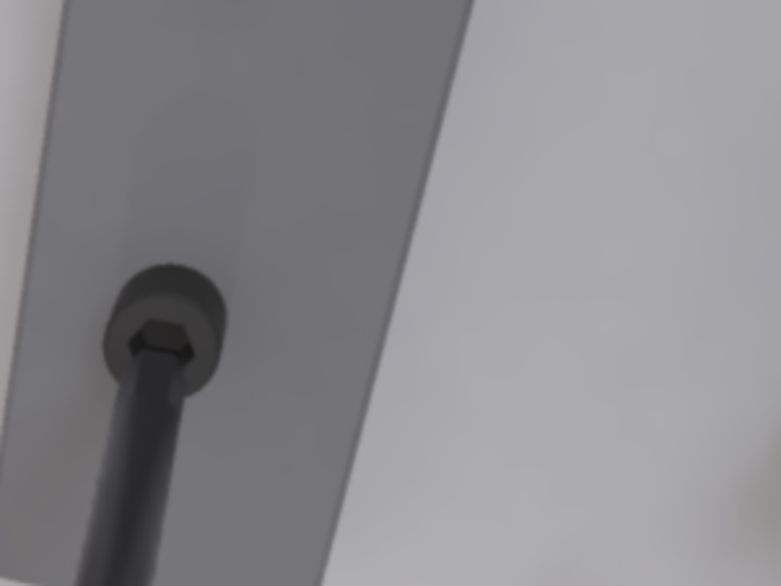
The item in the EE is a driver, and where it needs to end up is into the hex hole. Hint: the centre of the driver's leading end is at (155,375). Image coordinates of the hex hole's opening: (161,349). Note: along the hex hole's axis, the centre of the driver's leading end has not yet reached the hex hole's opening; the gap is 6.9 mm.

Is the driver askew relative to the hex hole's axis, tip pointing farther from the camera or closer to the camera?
Closer
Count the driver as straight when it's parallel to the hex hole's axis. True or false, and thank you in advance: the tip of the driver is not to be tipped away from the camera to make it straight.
False
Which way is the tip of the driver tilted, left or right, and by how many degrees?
Left, 2 degrees
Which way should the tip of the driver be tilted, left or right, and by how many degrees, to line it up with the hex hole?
Right, 2 degrees
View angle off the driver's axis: 28°
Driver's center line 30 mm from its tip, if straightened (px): (117,510)
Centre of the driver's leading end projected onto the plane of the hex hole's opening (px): (162,349)
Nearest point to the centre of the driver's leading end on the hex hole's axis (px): (153,375)
